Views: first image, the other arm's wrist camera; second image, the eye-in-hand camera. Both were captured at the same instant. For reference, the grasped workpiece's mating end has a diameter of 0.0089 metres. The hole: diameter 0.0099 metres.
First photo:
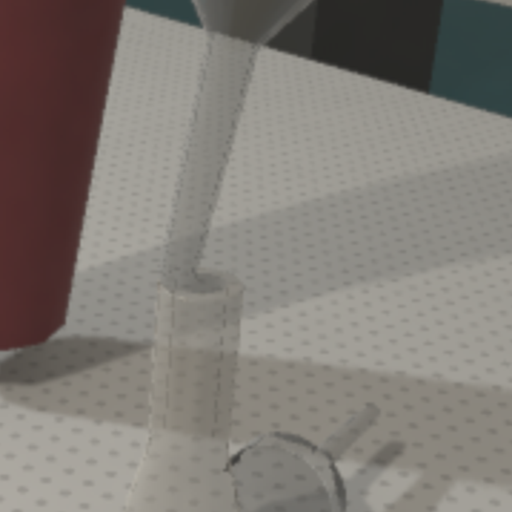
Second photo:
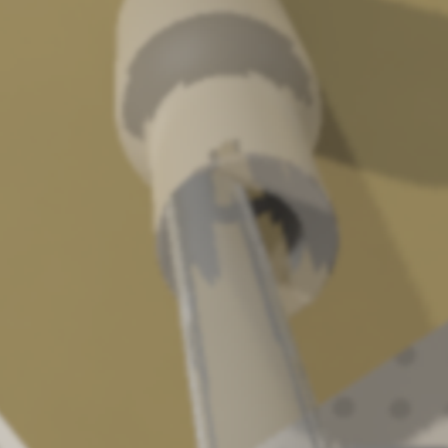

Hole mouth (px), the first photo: [201, 283]
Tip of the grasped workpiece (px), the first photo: [175, 279]
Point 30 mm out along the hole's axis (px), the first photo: [213, 123]
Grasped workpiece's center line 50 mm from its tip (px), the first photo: [240, 10]
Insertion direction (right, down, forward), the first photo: [-0.02, 0.87, 0.50]
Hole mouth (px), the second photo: [248, 243]
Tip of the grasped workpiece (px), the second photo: [208, 210]
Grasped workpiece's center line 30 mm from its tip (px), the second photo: [250, 391]
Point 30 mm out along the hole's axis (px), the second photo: [276, 370]
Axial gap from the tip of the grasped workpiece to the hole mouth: 0.7 mm
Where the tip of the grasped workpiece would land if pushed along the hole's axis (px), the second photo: [207, 208]
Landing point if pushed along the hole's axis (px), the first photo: [175, 282]
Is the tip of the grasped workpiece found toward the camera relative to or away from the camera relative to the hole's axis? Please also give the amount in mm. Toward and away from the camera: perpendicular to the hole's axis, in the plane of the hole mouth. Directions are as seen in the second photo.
Toward, 3.8 mm
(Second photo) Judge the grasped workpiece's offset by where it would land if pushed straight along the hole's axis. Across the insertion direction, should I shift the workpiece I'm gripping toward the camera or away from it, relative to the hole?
I should shift it away from the camera.
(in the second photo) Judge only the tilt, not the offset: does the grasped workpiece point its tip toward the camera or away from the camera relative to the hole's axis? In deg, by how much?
Toward, 9°
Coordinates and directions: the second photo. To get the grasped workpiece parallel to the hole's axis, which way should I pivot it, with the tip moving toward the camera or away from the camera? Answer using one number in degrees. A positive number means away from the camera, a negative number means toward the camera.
+9
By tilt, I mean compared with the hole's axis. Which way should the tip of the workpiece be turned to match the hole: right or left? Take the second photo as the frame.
Right
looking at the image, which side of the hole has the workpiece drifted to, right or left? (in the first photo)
left
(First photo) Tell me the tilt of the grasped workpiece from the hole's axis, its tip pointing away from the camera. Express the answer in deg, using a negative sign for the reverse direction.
+3
